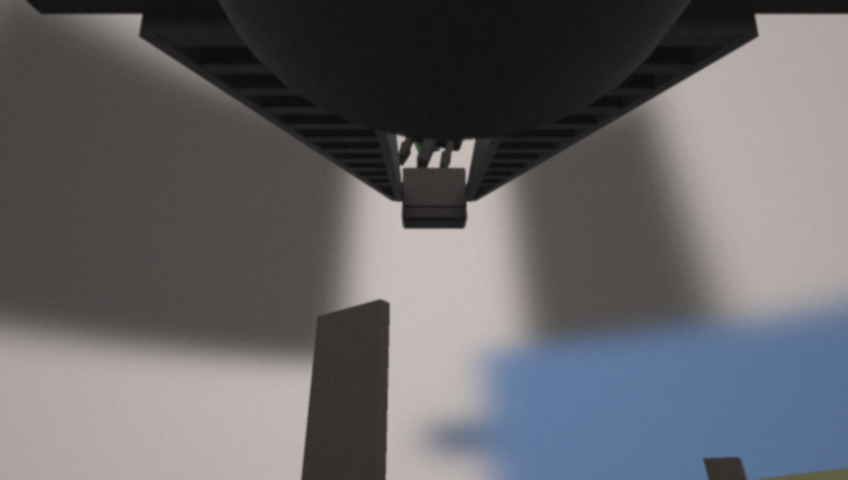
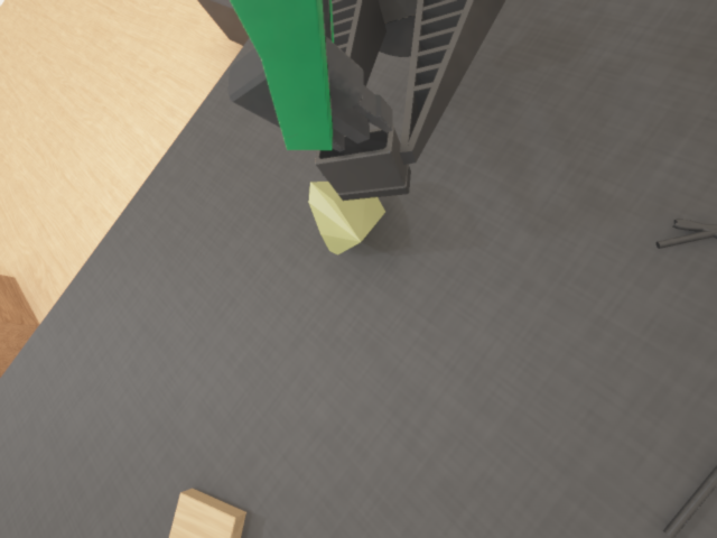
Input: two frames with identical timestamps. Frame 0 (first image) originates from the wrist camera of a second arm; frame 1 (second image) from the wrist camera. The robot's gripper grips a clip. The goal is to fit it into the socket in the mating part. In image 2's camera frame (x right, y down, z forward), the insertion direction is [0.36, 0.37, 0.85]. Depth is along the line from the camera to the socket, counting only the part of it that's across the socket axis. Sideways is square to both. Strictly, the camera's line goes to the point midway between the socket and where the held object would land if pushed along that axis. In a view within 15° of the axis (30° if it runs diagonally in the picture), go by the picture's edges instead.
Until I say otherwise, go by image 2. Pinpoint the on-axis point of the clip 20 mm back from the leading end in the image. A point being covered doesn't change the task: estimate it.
(317, 99)
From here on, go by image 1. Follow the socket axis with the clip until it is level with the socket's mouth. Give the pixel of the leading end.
(421, 172)
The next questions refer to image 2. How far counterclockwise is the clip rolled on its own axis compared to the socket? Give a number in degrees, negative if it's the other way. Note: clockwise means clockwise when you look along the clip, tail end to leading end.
0
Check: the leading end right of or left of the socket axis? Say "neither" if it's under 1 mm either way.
right
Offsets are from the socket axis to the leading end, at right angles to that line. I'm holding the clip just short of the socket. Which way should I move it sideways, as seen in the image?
Left.
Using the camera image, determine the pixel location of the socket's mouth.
(352, 144)
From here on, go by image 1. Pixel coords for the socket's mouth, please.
(433, 173)
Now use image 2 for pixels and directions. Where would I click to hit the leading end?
(364, 131)
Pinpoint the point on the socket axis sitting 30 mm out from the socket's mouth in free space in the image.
(306, 63)
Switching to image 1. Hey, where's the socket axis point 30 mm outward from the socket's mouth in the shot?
(433, 115)
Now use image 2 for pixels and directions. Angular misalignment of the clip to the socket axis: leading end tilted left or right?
right
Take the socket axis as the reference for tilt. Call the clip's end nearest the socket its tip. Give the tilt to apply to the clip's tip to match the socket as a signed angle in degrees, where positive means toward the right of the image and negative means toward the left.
-21°
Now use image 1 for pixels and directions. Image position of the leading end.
(421, 164)
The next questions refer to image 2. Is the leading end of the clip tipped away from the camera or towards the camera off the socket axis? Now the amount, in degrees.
4 degrees away
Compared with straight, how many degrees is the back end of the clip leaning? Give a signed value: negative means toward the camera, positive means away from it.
-4°
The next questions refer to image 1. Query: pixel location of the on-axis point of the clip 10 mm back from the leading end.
(427, 149)
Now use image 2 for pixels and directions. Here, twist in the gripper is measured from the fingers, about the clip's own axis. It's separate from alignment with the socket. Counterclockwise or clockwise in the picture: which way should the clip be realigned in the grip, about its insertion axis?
counterclockwise
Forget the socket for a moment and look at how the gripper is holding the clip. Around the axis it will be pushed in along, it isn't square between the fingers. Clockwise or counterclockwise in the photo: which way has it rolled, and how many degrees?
clockwise, 10 degrees
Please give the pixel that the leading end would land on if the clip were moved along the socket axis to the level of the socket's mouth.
(368, 140)
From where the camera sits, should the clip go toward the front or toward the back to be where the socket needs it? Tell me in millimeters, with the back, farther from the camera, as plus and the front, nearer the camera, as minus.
+2.0 mm
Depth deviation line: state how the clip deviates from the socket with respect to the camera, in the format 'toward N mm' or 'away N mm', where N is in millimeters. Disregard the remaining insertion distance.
toward 2.0 mm
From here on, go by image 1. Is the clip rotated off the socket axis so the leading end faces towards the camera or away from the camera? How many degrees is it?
14 degrees towards
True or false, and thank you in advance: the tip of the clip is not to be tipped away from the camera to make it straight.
False
